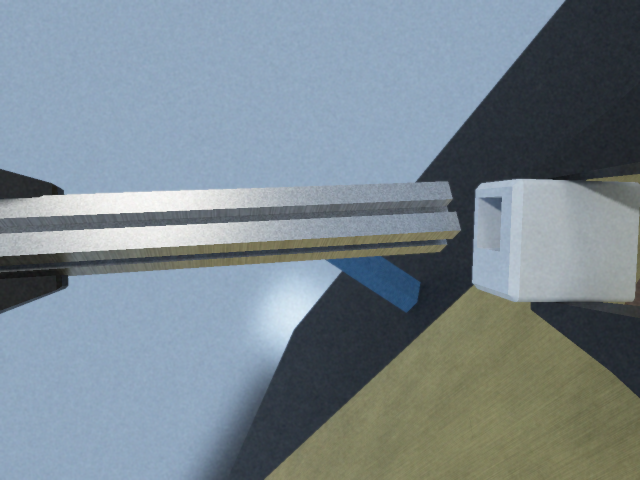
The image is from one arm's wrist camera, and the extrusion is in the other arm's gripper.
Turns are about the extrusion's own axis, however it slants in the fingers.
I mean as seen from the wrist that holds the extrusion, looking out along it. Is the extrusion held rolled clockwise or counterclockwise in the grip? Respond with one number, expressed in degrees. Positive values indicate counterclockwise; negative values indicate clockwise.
21
